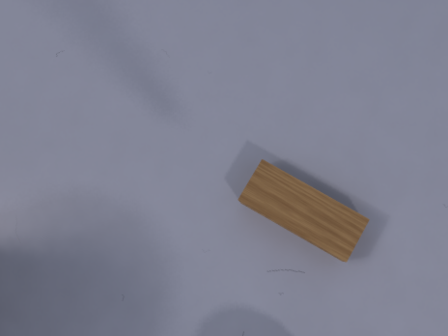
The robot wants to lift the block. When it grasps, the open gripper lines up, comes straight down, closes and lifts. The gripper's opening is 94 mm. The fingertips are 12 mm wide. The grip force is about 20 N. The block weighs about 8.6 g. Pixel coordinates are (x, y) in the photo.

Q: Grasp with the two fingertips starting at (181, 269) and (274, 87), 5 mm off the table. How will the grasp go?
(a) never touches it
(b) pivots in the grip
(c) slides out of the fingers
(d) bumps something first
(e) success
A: a
